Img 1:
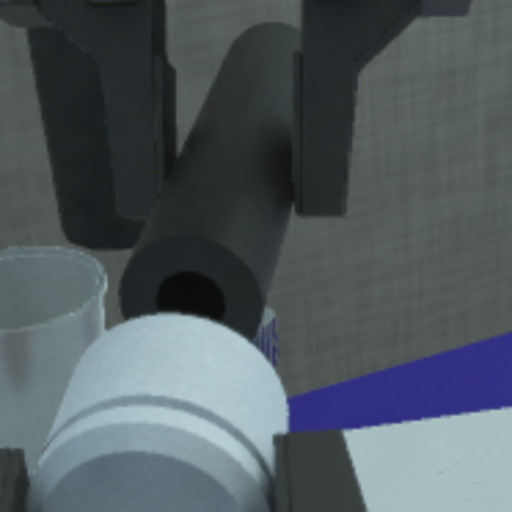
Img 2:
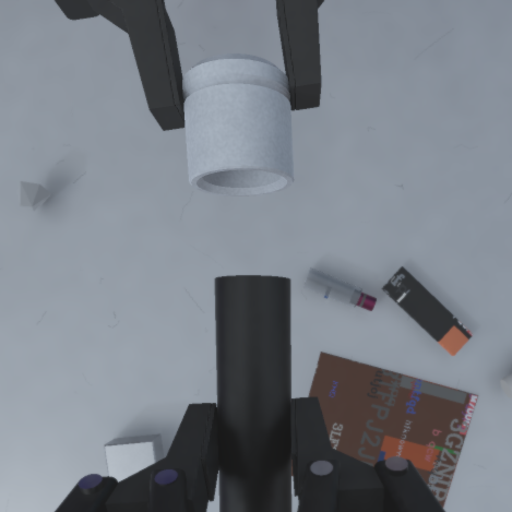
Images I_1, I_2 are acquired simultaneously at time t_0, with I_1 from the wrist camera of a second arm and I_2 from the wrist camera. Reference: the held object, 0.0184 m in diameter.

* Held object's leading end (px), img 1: (190, 303)
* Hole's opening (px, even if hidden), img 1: (178, 411)
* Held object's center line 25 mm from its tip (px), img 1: (221, 220)
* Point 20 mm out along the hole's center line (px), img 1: (200, 326)
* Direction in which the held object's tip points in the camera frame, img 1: [-0.12, 0.59, -0.80]
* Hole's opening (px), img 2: (242, 183)
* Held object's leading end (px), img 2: (252, 279)
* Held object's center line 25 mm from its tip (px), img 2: (254, 382)
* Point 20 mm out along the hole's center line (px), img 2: (247, 268)
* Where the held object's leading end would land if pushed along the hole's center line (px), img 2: (247, 181)
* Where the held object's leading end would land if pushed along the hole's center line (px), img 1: (164, 397)
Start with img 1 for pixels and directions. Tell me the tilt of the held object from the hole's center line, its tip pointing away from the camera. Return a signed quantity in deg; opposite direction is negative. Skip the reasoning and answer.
1
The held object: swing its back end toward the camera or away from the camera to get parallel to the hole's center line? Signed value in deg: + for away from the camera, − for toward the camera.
1
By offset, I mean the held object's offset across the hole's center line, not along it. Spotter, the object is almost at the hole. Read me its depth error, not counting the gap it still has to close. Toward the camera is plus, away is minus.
+1.3 mm
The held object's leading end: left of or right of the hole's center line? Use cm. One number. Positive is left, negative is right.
0.19
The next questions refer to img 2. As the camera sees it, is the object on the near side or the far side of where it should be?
the near side
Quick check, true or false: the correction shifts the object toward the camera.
False
